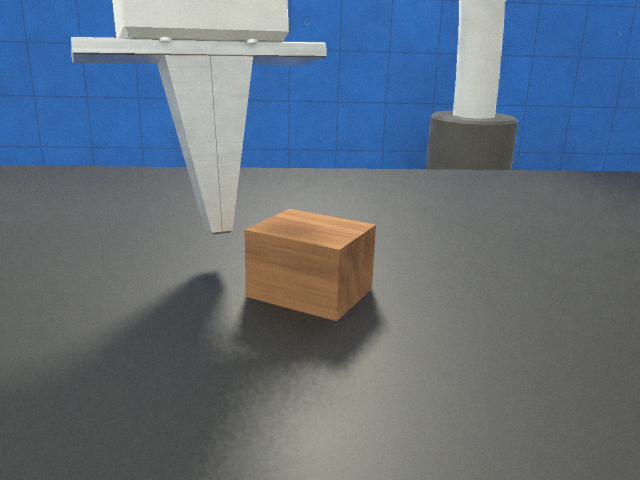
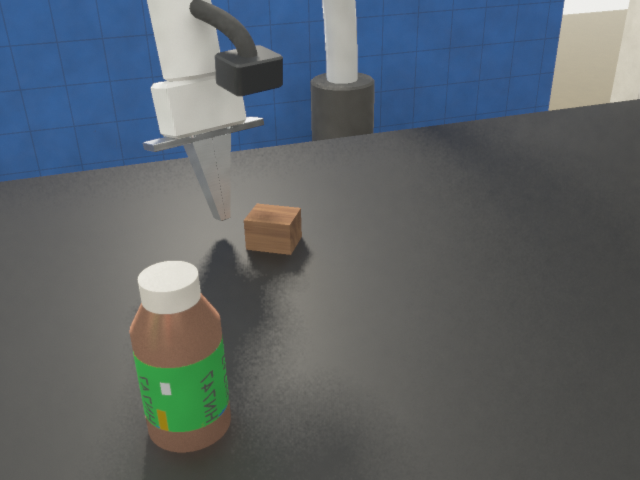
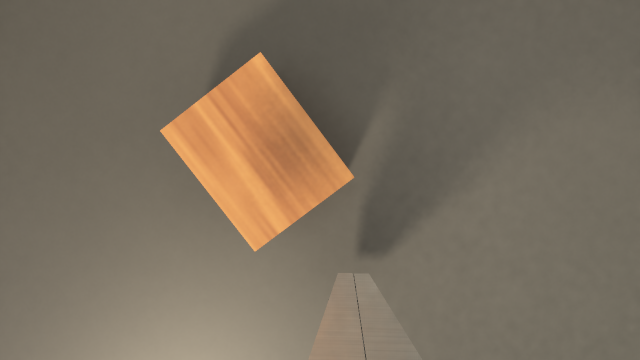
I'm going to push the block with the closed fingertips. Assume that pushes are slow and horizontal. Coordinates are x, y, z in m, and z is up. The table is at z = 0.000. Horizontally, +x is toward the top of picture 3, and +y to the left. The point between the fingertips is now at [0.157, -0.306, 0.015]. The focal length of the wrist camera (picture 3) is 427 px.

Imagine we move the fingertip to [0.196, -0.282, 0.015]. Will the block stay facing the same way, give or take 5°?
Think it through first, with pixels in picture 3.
The push goes from [352, 293] to [269, 160].
In picture 3, it goes mostly up.
The center of mass is at [264, 152].
The push's line passes through the center of mass.
Pushing up, through the center of mass, slides it with almost no turn.
Answer: Yes.

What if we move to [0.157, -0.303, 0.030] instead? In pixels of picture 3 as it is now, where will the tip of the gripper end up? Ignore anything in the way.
[345, 314]
